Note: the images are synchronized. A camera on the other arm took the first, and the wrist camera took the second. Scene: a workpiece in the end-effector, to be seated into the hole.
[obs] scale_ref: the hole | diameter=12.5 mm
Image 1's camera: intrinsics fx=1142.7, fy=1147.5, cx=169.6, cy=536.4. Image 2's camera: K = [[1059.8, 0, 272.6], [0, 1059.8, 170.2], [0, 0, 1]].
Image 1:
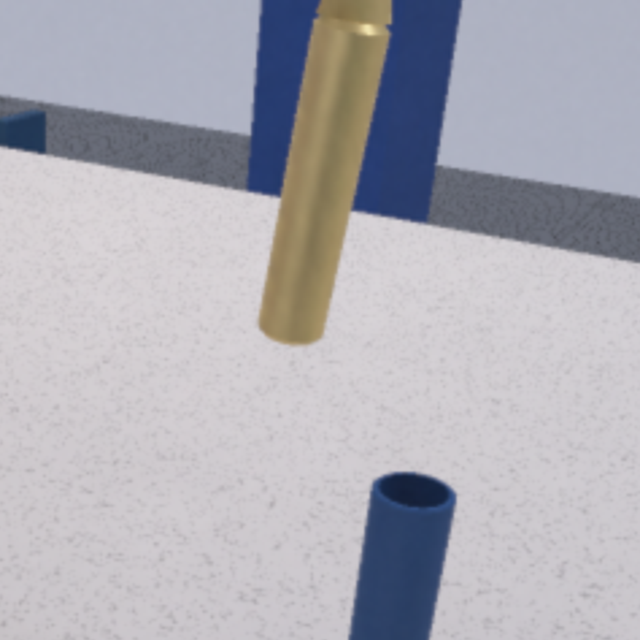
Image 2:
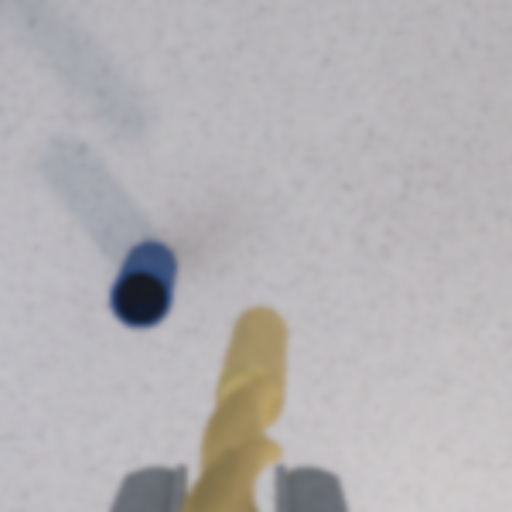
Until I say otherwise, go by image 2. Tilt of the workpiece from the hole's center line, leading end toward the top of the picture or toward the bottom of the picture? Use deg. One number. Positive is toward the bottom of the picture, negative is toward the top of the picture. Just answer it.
-1
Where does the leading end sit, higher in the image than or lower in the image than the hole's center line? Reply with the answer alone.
lower
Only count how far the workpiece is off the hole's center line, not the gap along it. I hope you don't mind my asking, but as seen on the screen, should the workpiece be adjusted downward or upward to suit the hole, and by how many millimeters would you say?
Upward, 4 mm
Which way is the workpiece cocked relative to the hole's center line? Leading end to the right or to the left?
right
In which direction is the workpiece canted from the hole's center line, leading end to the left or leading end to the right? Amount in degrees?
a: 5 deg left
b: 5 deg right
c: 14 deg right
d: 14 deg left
b
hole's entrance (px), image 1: [414, 490]
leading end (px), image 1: [289, 335]
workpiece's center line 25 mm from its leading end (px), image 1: [318, 192]
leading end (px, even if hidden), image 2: [260, 332]
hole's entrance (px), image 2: [140, 298]
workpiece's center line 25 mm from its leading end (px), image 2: [255, 361]
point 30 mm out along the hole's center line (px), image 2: [133, 323]
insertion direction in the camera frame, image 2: [-0.07, -0.05, 1.00]
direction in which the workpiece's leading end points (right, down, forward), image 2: [0.02, -0.07, 1.00]
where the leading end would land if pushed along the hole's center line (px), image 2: [254, 312]
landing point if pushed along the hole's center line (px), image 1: [277, 451]
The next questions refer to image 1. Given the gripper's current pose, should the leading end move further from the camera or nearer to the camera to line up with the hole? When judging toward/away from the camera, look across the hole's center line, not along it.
nearer
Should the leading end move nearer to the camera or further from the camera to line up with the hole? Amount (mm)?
9 mm nearer
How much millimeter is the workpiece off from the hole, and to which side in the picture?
25 mm to the left
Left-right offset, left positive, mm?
25 mm
